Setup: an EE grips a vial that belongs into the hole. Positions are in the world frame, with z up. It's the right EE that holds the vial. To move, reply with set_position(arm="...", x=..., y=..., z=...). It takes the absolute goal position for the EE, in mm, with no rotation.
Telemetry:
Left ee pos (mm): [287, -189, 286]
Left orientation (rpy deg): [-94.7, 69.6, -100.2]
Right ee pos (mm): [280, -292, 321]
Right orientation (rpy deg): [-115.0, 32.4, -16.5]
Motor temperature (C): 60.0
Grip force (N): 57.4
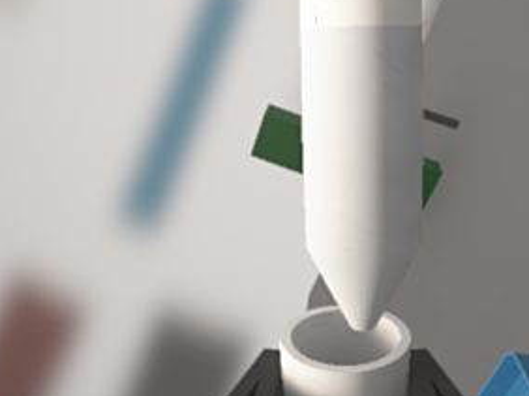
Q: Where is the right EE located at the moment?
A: [280, -292, 321]
